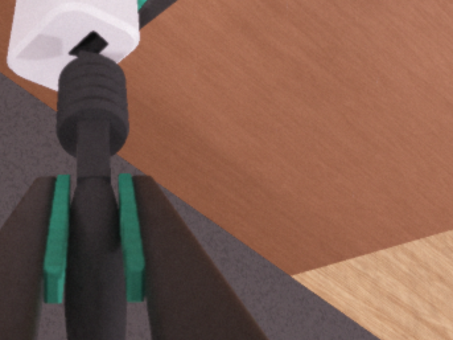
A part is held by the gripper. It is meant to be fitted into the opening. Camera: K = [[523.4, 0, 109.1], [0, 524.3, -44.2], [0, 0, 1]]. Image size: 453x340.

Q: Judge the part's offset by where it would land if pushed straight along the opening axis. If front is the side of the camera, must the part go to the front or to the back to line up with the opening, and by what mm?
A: To the front, 1 mm.
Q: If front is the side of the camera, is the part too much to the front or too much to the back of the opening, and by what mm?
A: Too much to the back, 1 mm.
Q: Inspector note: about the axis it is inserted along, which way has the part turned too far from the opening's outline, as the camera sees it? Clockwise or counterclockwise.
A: counterclockwise
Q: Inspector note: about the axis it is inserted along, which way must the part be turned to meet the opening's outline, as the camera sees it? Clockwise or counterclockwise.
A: clockwise
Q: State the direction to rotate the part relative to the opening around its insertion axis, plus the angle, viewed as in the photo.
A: clockwise, 35°
